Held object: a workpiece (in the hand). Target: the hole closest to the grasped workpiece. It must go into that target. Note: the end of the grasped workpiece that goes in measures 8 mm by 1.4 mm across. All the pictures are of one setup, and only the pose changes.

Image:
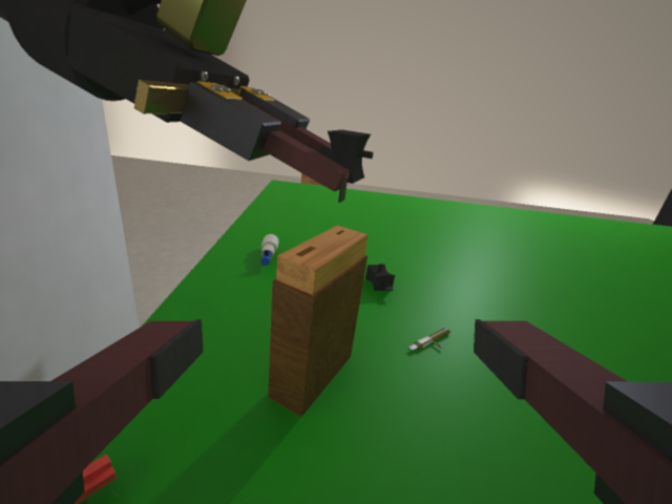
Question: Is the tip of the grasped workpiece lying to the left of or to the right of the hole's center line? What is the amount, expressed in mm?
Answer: left, 2 mm
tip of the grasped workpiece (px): [341, 201]
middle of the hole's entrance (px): [340, 232]
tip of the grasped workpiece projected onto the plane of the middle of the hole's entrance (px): [337, 234]
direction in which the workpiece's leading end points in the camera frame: [-0.11, 0.90, 0.42]

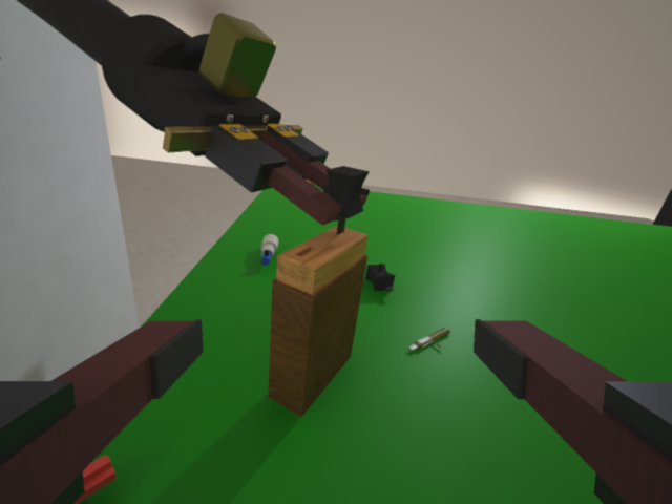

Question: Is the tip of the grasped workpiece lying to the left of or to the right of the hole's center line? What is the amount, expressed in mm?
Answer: 0 mm
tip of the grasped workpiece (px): [340, 232]
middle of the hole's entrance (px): [340, 232]
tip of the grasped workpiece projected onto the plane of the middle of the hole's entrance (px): [340, 232]
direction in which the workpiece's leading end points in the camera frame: [-0.11, 0.90, 0.42]

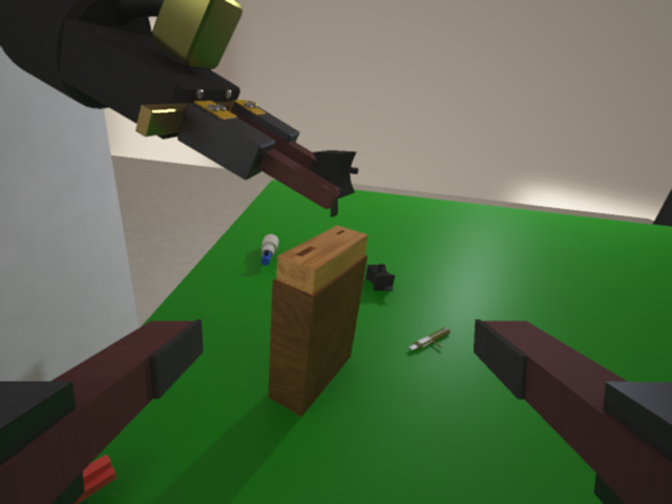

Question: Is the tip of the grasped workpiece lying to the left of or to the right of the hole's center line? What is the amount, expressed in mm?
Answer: left, 5 mm
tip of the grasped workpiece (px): [333, 216]
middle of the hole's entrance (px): [340, 232]
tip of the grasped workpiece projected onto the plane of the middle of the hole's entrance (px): [332, 230]
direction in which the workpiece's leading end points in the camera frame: [-0.03, 0.93, 0.36]

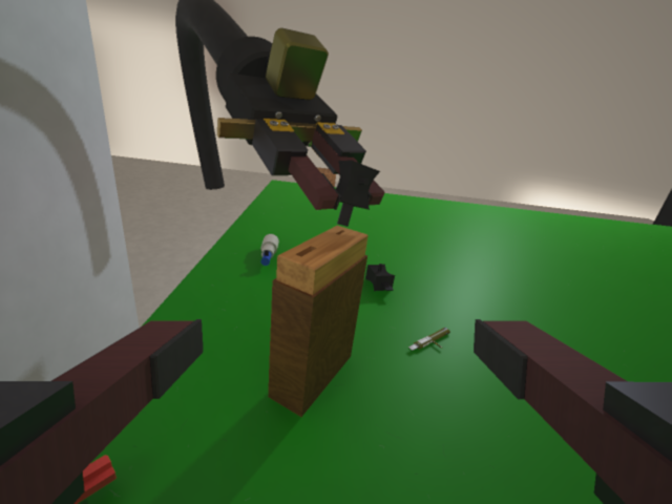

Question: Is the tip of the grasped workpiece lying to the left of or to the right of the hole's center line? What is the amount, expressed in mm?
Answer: right, 1 mm
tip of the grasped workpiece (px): [342, 225]
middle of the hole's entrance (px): [340, 232]
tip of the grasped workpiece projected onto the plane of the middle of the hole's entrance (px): [341, 229]
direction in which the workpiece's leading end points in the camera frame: [-0.27, 0.96, 0.10]
